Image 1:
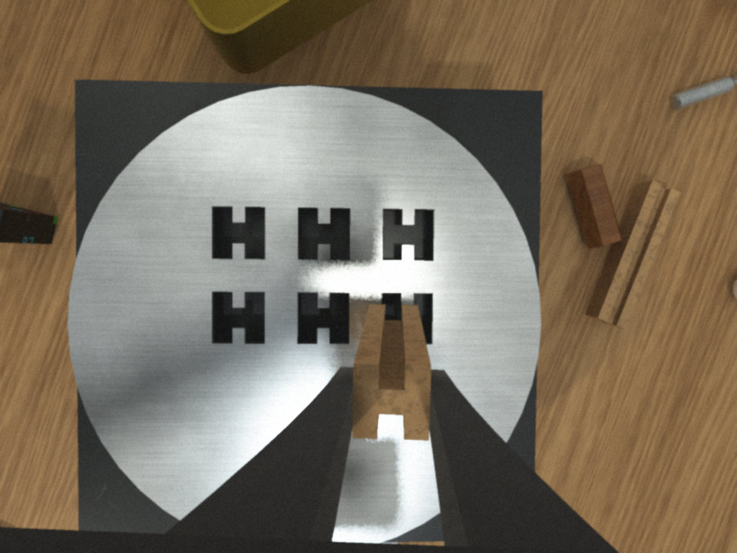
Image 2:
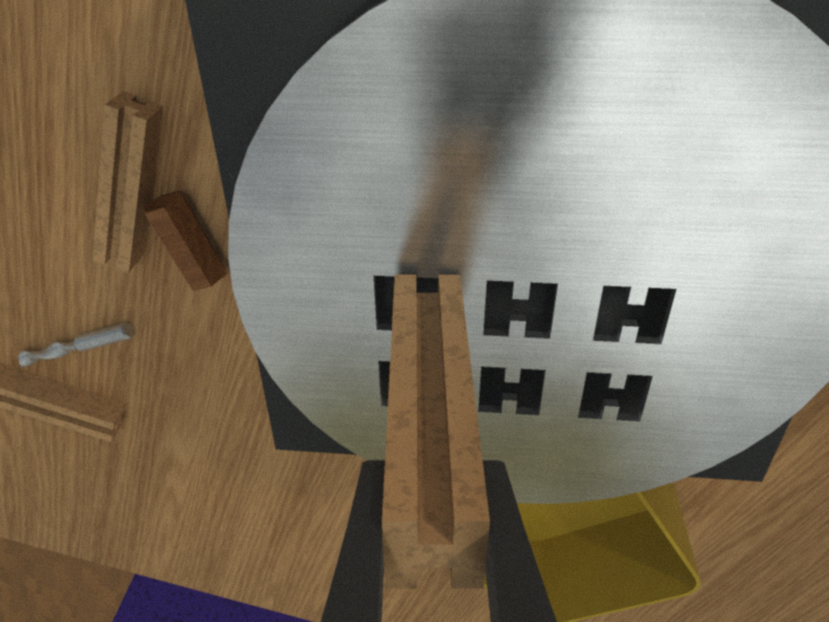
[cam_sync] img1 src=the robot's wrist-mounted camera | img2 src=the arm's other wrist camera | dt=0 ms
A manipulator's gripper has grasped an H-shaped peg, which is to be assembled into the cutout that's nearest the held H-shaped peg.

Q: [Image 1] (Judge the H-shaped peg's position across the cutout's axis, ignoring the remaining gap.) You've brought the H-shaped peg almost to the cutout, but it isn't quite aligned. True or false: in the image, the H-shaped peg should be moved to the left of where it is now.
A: False

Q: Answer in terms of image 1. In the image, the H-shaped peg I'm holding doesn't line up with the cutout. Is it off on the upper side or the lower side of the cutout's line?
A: lower

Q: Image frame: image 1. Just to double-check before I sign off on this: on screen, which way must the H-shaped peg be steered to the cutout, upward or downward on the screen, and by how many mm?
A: Upward, 4 mm

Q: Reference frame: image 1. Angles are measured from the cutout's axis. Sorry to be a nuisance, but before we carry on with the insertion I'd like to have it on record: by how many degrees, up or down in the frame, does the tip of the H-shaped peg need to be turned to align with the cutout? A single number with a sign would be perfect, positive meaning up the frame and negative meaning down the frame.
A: -5°

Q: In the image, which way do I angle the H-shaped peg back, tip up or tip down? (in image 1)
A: Tip down

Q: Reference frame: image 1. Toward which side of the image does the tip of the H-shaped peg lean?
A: Right
